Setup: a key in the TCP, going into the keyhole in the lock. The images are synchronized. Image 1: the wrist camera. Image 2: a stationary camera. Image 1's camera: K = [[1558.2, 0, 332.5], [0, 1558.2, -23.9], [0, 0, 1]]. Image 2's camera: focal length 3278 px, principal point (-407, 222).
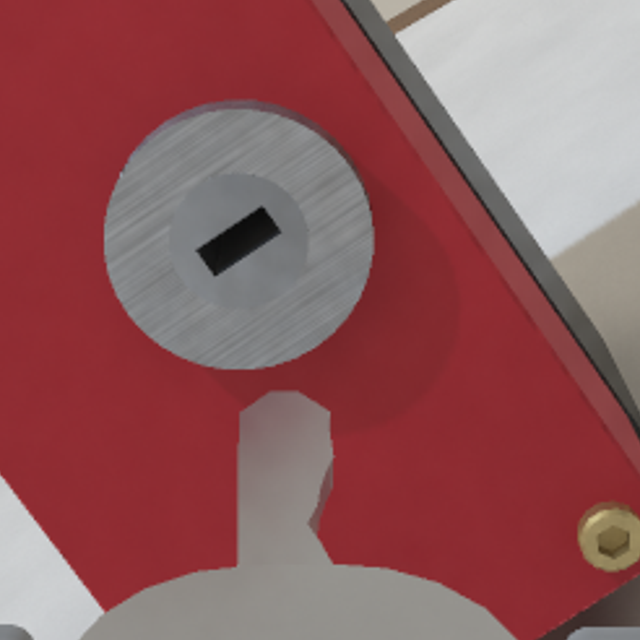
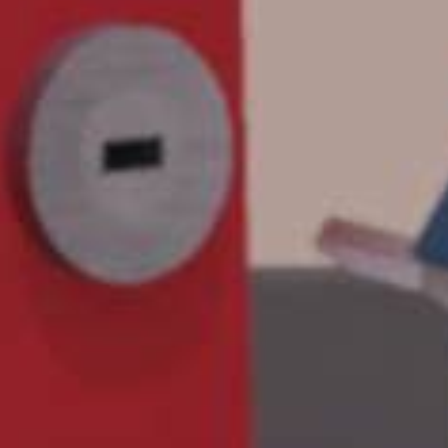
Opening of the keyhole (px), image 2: (132, 154)

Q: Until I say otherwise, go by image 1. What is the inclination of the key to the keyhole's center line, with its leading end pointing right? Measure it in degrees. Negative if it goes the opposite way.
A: -3
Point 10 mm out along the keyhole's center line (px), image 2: (200, 160)
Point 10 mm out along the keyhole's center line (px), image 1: (233, 278)
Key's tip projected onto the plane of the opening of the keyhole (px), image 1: (288, 289)
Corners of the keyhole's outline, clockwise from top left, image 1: (195, 249), (262, 205), (282, 232), (215, 277)

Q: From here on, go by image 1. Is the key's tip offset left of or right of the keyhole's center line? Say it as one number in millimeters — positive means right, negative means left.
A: +4.8

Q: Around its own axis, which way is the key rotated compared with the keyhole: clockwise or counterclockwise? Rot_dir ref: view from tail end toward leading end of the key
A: Clockwise

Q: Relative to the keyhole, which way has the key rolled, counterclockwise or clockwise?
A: Clockwise
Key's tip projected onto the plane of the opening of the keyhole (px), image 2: (143, 219)

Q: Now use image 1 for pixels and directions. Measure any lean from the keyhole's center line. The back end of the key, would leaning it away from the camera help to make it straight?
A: No

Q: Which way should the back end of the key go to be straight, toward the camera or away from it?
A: Toward the camera, by 6°.
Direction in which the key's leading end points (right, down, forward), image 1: [-0.05, -0.25, 0.97]
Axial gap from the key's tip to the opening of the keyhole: 25.3 mm
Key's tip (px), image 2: (323, 238)
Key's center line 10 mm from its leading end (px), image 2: (399, 260)
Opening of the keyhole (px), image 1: (238, 241)
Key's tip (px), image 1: (283, 405)

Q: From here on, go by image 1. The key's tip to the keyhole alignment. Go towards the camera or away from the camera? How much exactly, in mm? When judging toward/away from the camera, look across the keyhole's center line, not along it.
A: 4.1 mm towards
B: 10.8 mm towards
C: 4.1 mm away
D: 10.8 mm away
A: A
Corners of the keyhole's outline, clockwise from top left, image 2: (101, 141), (162, 135), (163, 167), (102, 174)
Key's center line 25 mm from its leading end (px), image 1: (293, 625)
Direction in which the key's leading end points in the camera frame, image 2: [-0.46, -0.18, 0.87]
